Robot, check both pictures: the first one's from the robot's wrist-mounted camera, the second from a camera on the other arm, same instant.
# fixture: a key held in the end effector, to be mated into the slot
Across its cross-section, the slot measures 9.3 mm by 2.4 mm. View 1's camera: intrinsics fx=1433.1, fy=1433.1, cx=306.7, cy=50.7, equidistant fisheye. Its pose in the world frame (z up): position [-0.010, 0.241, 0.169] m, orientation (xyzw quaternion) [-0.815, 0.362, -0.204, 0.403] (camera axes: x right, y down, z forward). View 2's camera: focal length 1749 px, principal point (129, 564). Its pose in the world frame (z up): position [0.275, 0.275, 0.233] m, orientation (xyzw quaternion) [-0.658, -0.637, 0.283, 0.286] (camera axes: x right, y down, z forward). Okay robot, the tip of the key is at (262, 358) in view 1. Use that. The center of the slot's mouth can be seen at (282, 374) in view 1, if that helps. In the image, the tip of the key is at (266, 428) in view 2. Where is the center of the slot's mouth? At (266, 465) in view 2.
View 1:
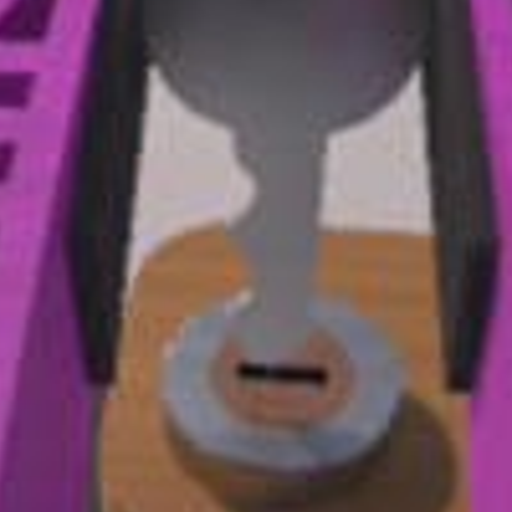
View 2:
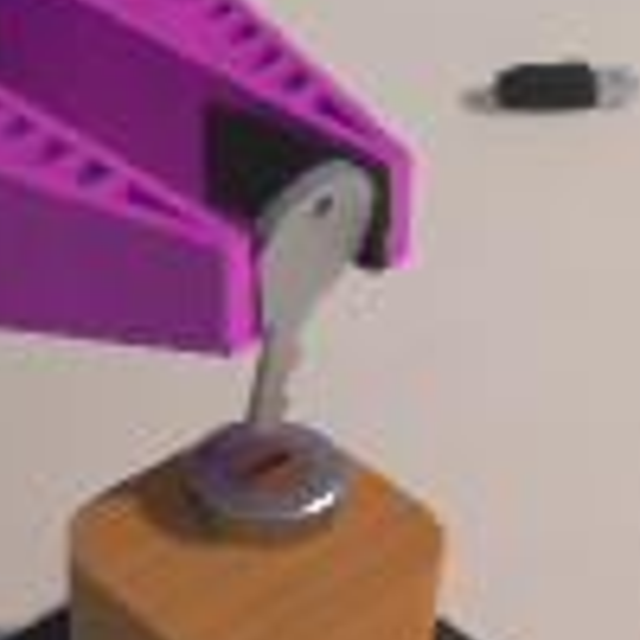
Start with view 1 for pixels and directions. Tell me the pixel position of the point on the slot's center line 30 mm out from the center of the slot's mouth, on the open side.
(292, 147)
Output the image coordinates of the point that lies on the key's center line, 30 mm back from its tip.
(281, 86)
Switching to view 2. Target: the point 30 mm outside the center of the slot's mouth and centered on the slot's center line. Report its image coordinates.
(275, 305)
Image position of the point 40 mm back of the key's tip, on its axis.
(308, 230)
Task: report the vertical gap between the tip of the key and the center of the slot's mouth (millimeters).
4.9 mm
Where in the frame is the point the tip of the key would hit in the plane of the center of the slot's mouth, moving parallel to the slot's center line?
(265, 453)
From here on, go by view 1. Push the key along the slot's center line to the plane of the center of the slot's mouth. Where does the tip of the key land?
(261, 390)
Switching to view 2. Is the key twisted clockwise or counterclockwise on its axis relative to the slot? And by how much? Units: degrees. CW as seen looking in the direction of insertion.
counterclockwise, 4 degrees
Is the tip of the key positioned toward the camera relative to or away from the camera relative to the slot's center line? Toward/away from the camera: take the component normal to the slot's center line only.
away
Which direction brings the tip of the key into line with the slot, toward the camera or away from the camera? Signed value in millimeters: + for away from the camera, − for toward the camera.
-3.0
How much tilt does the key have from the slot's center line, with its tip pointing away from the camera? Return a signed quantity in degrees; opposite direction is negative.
+8
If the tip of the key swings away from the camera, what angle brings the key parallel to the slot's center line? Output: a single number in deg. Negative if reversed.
-8
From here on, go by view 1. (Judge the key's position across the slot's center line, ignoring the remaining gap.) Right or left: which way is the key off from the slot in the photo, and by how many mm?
Left, 2.0 mm
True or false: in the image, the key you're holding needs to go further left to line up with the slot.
False
